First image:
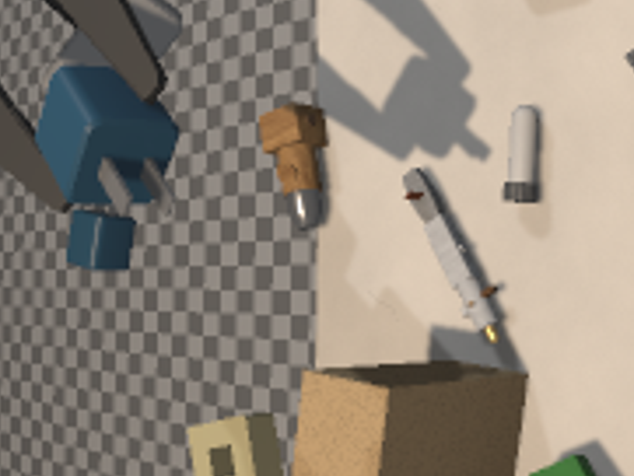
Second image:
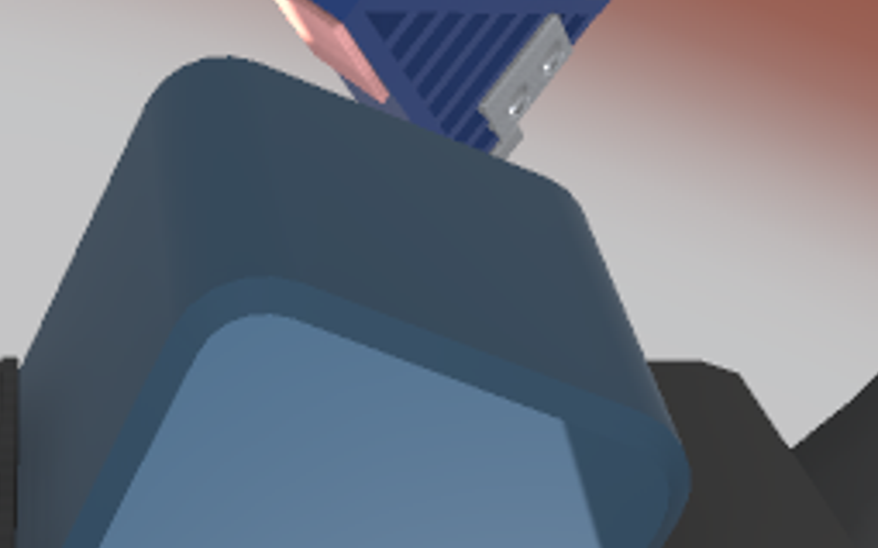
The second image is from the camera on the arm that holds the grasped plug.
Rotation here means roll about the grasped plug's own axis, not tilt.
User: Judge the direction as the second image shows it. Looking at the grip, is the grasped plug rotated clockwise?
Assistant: Yes
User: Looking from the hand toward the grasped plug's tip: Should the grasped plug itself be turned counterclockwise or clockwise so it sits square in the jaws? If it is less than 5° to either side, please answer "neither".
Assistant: Counterclockwise
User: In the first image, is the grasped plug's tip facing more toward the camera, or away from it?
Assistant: Toward
